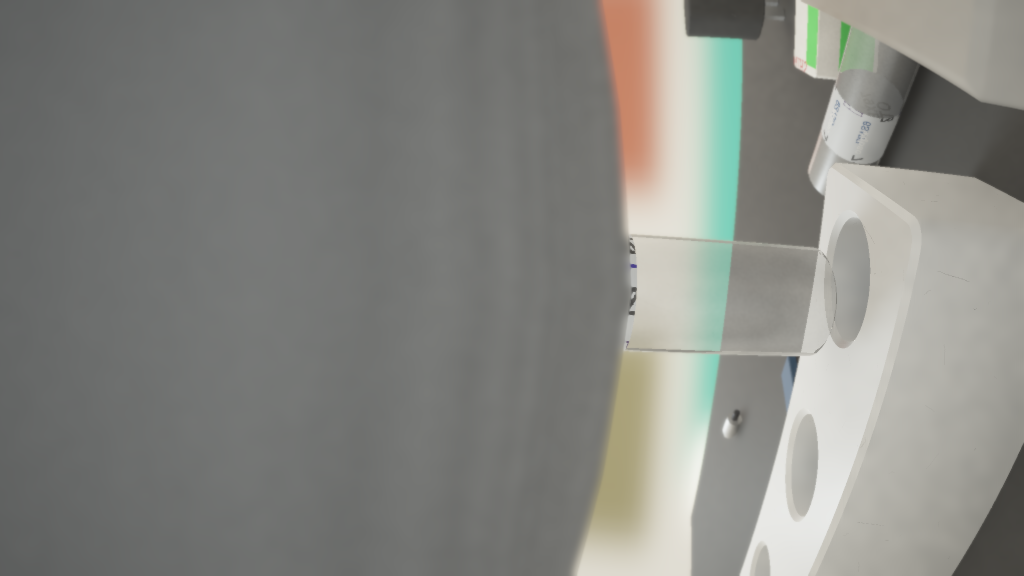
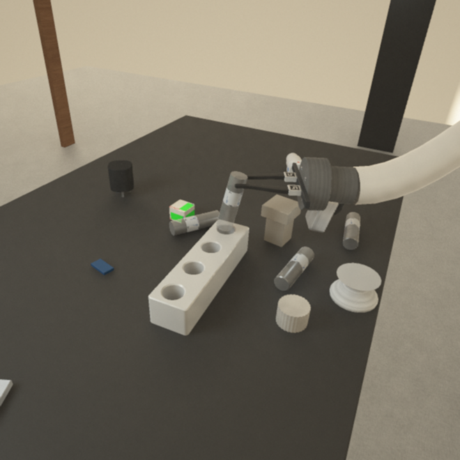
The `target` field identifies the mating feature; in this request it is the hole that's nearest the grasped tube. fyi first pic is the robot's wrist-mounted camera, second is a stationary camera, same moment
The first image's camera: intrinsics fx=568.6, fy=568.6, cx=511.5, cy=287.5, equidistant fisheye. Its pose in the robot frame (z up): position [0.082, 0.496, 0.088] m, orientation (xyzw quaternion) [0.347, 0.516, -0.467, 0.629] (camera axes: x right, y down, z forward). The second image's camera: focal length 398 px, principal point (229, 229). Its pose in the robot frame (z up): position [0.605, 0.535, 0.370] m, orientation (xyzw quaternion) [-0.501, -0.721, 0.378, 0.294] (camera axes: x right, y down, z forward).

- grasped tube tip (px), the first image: (812, 301)
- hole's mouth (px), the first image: (844, 279)
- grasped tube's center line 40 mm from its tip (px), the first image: (643, 293)
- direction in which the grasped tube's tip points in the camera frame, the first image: [1.00, 0.05, -0.02]
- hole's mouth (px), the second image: (226, 229)
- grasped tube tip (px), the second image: (223, 227)
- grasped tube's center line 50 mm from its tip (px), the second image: (232, 198)
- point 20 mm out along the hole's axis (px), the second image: (226, 217)
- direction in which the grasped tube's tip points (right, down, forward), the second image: [-0.25, 0.82, 0.52]
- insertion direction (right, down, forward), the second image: [-0.05, 0.84, 0.54]
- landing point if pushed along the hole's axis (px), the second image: (223, 230)
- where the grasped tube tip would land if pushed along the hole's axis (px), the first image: (838, 303)
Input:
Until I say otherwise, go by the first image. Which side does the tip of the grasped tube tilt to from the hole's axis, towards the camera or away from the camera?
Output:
away
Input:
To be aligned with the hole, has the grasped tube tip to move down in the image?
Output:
no
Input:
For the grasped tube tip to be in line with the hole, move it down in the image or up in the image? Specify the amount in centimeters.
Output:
up, 0.5 cm
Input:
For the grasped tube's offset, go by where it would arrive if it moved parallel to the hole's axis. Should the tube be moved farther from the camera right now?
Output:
No
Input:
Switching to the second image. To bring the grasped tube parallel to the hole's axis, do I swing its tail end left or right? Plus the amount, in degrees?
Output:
left, 11.8°
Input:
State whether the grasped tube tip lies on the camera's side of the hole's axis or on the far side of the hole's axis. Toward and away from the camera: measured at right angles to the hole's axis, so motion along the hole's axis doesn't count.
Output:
camera's side
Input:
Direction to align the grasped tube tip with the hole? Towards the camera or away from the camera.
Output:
away
